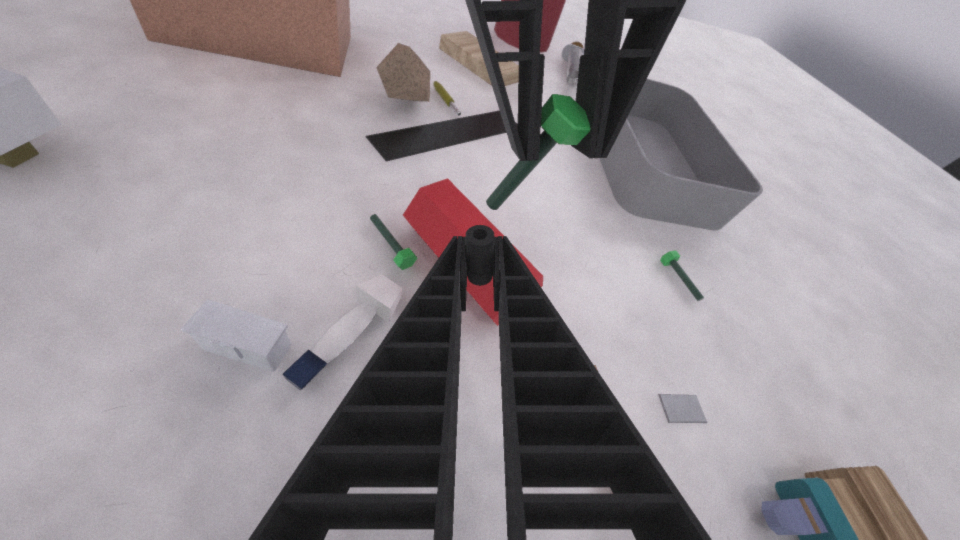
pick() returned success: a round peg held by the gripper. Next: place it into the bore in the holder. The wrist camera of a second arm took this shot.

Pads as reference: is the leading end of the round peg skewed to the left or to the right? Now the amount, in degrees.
left, 28 deg

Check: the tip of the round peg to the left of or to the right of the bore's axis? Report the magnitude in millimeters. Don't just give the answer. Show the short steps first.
Leading end at [492, 204], bore at [479, 234]
Gap along the axis ≈ 9.4 mm
Pushed straight in, it lands at [491, 224]
Its miss has a component of 11.7 px to the right
Scale that way ≈ 2.85 px/mm
Offset = 11.7 / 2.85 = 4.1 mm
Answer: right, 4.1 mm

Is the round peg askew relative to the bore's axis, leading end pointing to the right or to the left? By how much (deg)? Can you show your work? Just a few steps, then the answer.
Leading end at [492, 204]
30 mm back along its center line: [548, 138]
If it were straight, that would be at [495, 117]
The difference has a component of 53.6 px to the right
At about 3.72 px/mm, that's 53.6 / 3.72 = 14.4 mm
Its rear end leans asin(14.4 / 30) = 29° that way, so its leading end points to the left
Answer: left, 29 deg

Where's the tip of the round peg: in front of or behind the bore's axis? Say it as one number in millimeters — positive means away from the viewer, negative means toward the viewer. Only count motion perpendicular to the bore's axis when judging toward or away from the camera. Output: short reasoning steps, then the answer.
Leading end at [492, 204], bore at [479, 234]
Gap along the axis ≈ 9.4 mm
Pushed straight in, it lands at [491, 224]
Its miss has a component of 9.8 px away from the viewer
Scale that way ≈ 2.0 px/mm
Offset = 9.8 / 2.0 = 4.9 mm
Answer: 4.9

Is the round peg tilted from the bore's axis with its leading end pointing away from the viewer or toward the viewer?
away

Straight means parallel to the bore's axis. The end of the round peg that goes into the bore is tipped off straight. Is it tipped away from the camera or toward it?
away
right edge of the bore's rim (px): [487, 234]
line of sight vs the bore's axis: 45 deg
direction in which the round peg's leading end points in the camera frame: [-0.48, 0.44, 0.76]
